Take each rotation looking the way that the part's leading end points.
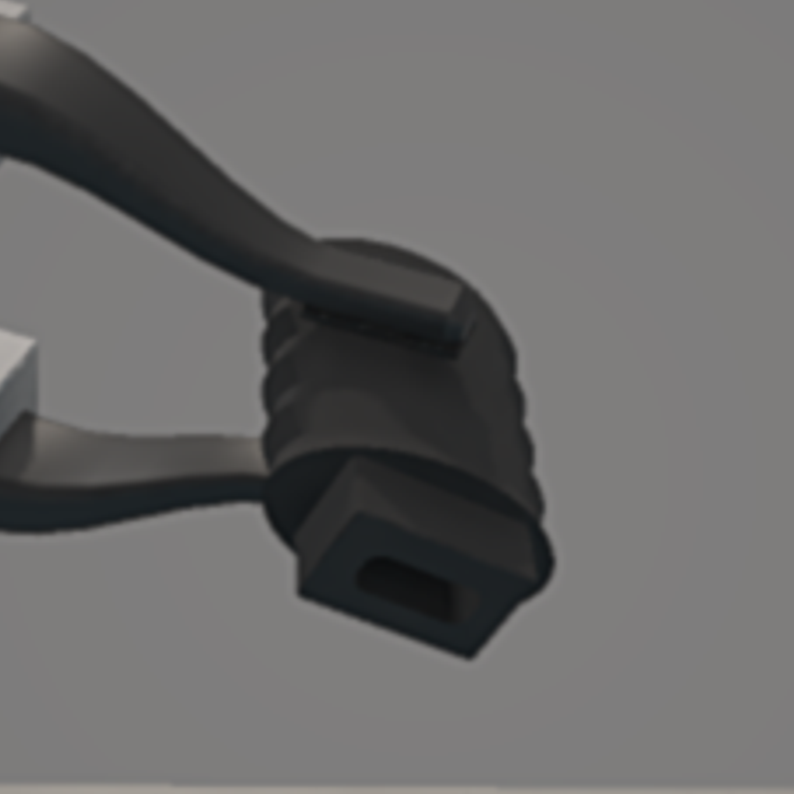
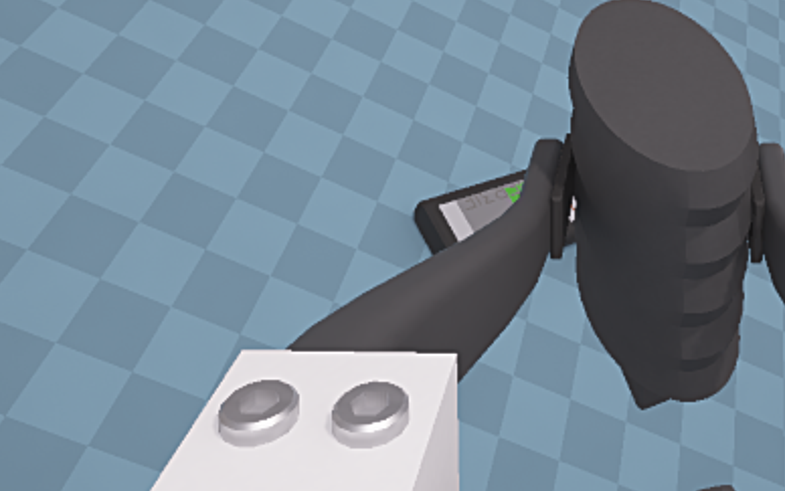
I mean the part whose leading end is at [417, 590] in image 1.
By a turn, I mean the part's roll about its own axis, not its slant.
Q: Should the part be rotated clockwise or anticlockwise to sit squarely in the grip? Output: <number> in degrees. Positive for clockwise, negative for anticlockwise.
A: 24

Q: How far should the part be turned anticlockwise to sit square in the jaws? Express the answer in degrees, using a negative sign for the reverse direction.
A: -24
